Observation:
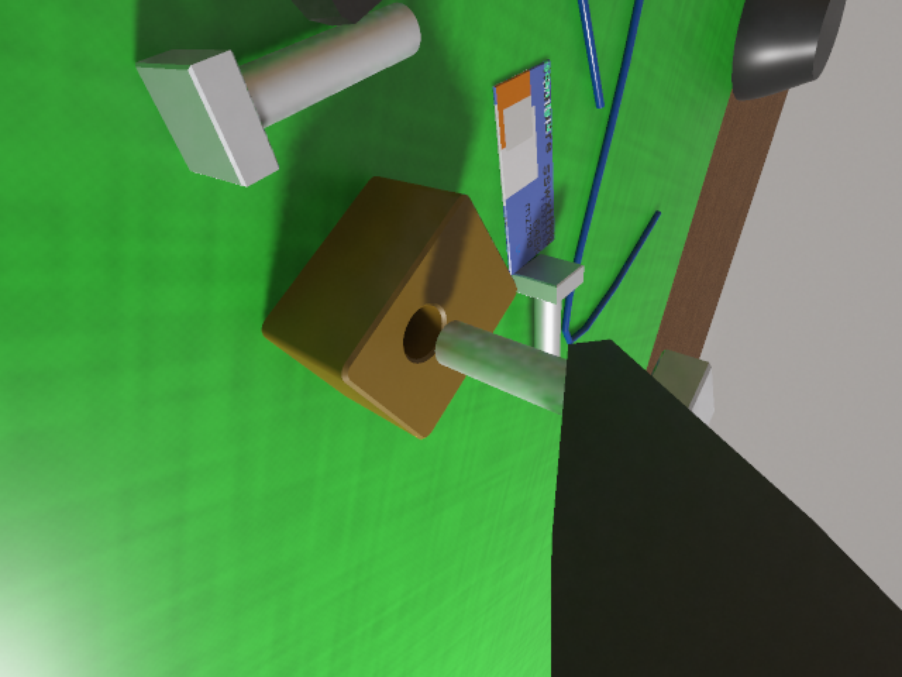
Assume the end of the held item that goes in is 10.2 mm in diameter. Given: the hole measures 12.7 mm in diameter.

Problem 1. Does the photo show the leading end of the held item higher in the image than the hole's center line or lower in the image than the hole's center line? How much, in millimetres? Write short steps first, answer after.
Leading end at (450, 342), hole at (425, 333)
Gap along the axis ≈ 6.5 mm
Pushed straight in, it lands at (428, 333)
Its miss has a component of 1.2 px up in the image
Scale that way ≈ 4.48 px/mm
Offset = 1.2 / 4.48 = 0.3 mm
Final answer: 0.3 mm higher

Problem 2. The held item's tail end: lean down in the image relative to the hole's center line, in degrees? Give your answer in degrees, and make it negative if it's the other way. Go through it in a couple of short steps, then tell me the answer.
Leading end at (450, 342)
20 mm back along its center line: (528, 373)
If it were straight, that would be at (527, 375)
The difference has a component of 2.1 px up in the image
At about 5.11 px/mm, that's 2.1 / 5.11 = 0.4 mm
Its tail end leans asin(0.4 / 20) = 1° that way, so its leading end points down in the image
Final answer: -1
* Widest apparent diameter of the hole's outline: 57 px
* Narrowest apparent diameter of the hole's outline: 35 px
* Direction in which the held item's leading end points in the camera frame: [-0.76, -0.29, 0.58]
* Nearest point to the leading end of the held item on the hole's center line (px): (447, 342)
